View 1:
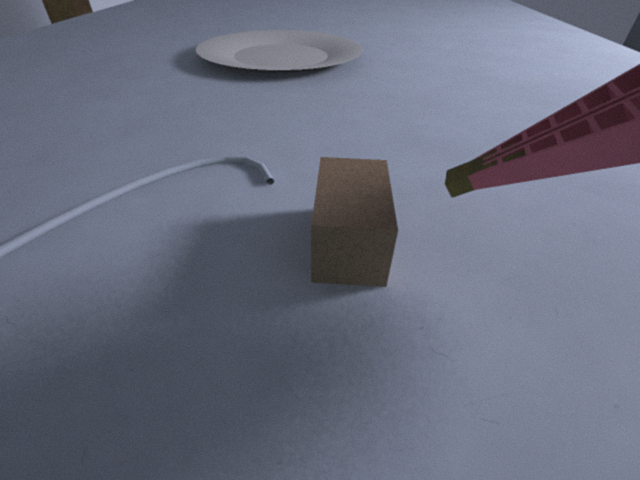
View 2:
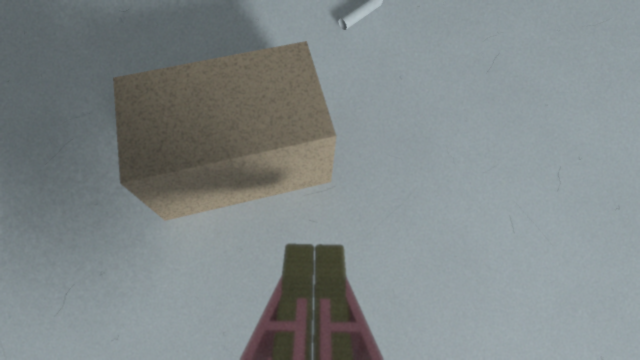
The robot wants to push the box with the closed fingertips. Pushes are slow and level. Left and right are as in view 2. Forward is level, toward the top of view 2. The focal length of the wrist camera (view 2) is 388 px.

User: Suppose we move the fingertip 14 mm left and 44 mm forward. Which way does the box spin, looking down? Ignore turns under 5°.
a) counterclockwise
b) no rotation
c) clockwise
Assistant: a

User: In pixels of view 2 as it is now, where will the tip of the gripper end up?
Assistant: (274, 124)

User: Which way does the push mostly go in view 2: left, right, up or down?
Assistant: up

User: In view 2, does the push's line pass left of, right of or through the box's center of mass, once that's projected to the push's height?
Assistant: Right of it
